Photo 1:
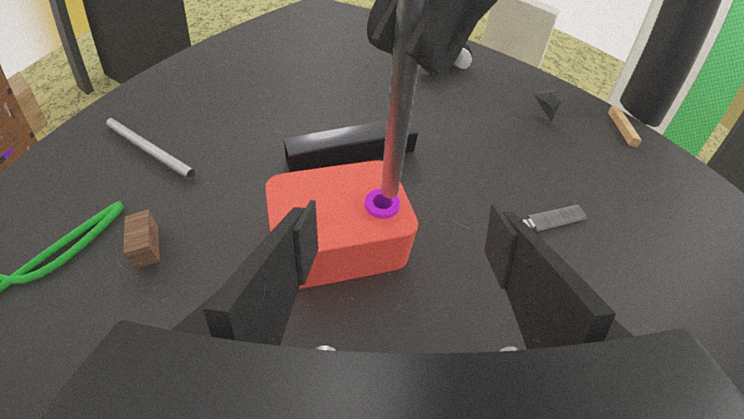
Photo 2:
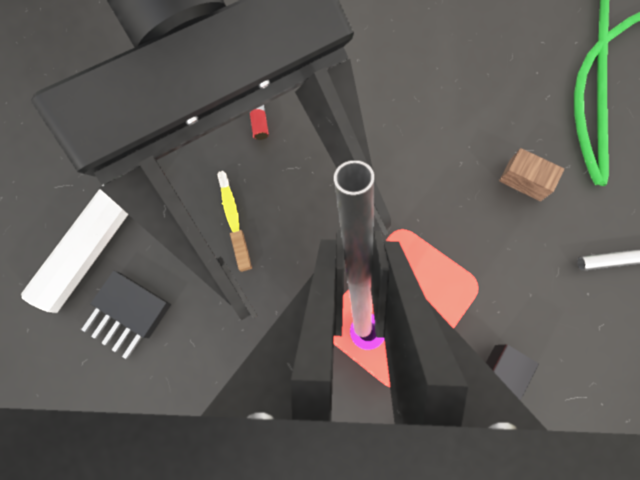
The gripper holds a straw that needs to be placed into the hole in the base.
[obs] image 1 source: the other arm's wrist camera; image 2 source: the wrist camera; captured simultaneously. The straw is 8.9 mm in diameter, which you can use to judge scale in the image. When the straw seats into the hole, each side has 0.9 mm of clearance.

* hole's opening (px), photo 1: (382, 201)
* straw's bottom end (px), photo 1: (389, 190)
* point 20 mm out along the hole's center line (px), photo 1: (386, 174)
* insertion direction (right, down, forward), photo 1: [-0.08, 0.64, 0.76]
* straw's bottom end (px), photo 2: (362, 328)
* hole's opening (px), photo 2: (367, 331)
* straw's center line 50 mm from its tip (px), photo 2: (360, 297)
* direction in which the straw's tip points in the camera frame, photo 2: [0.10, 0.43, 0.90]
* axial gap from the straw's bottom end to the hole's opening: 11.7 mm
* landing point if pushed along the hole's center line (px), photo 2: (361, 329)
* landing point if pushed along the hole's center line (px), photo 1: (386, 205)

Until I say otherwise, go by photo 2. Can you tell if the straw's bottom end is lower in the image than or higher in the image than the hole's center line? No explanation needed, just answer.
higher

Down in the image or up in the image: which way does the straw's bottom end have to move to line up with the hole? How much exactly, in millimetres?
down, 1.0 mm

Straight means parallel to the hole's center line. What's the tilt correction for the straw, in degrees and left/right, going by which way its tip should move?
4° left

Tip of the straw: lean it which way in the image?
Left

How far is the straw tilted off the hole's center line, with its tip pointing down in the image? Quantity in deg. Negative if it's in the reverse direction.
10

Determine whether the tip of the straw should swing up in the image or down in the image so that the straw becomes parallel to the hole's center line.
up

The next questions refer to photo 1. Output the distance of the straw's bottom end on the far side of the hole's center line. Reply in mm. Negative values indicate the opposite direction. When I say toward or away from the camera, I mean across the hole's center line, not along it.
-2.5

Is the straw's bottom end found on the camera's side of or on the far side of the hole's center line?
camera's side
